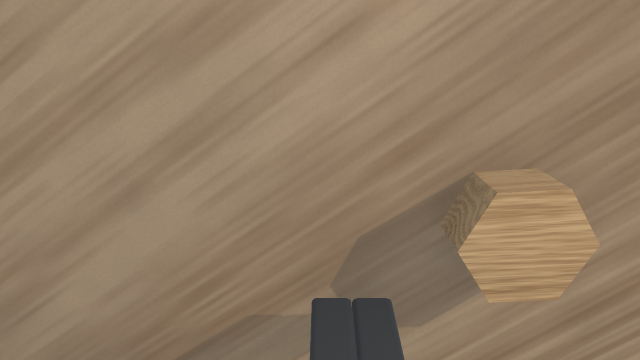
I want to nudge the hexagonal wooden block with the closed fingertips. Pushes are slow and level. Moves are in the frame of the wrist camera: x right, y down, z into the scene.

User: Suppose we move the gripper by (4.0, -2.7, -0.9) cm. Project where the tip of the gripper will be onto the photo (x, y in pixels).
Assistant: (477, 235)

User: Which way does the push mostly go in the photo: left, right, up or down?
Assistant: right

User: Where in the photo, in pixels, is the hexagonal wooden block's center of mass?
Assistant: (514, 233)

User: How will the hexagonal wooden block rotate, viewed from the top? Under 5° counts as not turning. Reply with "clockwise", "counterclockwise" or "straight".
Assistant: clockwise
